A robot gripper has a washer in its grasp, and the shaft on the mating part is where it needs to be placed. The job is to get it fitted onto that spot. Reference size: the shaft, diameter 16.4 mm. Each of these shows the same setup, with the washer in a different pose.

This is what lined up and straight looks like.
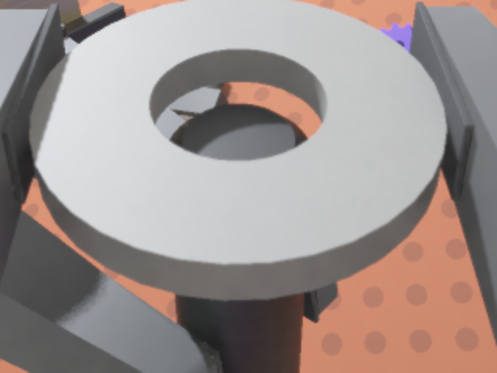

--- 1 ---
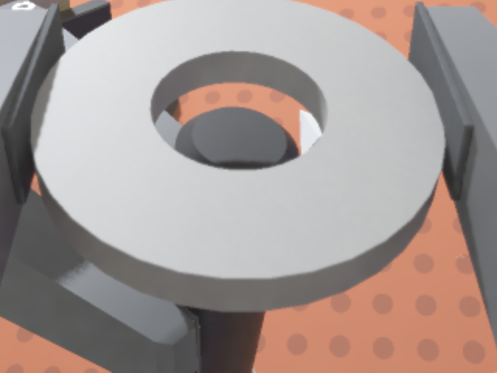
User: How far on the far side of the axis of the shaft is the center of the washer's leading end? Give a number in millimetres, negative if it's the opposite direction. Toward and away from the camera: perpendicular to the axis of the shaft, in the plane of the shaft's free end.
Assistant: -11.6

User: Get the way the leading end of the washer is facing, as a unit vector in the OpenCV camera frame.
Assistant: [-0.04, 0.83, 0.55]

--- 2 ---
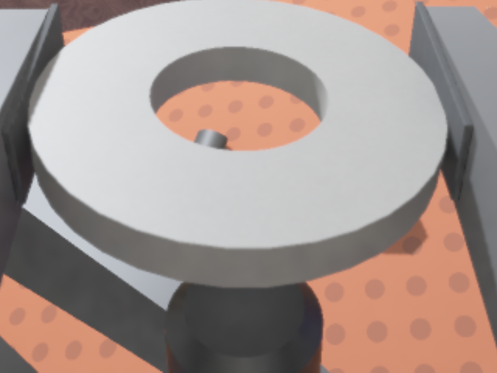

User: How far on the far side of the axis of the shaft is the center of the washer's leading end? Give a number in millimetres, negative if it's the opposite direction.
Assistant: 12.3

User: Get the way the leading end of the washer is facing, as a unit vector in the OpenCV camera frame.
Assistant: [-0.05, 0.88, 0.47]

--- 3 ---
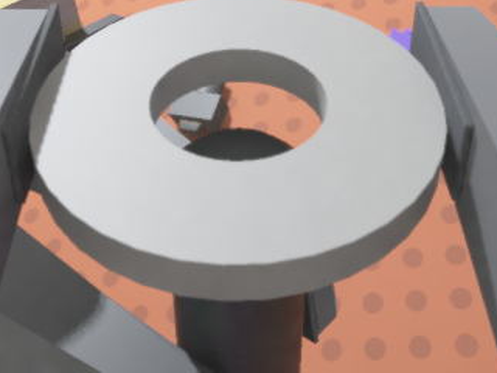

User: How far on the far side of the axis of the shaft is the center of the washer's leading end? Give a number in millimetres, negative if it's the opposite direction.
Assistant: 1.1

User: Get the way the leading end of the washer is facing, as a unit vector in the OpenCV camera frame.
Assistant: [0.00, 0.86, 0.51]

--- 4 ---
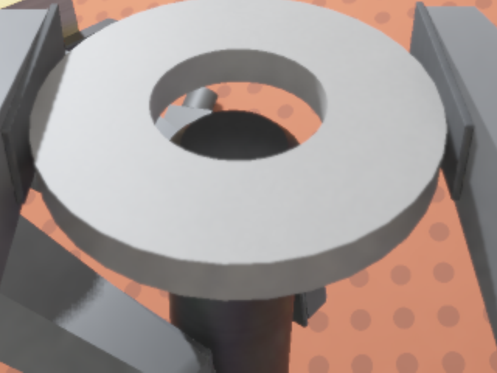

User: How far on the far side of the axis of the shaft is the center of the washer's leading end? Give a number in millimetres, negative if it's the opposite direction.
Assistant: -3.0

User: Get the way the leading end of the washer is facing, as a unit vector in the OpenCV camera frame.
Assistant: [0.00, 0.86, 0.51]
